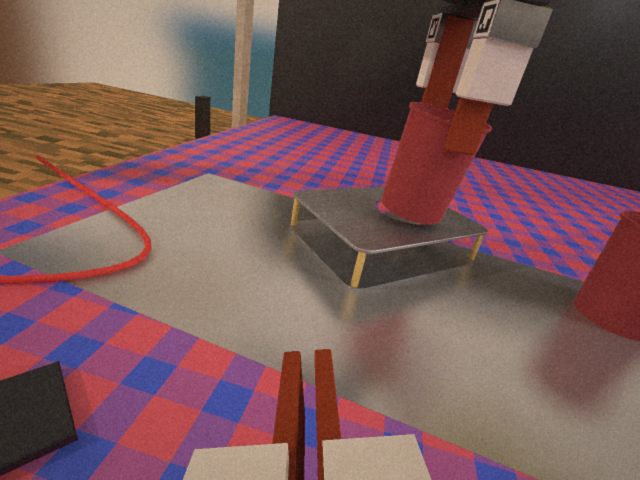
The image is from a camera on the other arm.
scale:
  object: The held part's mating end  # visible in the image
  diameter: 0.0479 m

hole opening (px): (405, 210)
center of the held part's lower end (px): (411, 208)
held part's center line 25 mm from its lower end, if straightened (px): (420, 176)
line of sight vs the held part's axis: 68°
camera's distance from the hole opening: 28.9 cm

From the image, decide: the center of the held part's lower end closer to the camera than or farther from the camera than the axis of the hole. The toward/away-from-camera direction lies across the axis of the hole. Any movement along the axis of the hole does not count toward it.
closer

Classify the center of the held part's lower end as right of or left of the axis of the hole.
right

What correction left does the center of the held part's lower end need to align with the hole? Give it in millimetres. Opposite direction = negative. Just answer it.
3.7
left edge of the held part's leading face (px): (381, 197)
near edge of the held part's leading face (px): (407, 220)
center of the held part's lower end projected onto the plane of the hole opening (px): (408, 217)
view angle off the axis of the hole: 71°
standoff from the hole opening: 8.1 mm
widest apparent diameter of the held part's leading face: 63 px
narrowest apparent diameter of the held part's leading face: 23 px

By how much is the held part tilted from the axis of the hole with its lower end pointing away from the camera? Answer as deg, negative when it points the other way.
3

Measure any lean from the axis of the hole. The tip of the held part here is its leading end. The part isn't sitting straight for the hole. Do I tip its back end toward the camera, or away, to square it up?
Away

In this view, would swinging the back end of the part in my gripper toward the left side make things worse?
No

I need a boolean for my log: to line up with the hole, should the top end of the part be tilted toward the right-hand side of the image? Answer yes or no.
no
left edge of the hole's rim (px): (375, 202)
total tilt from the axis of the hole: 6°
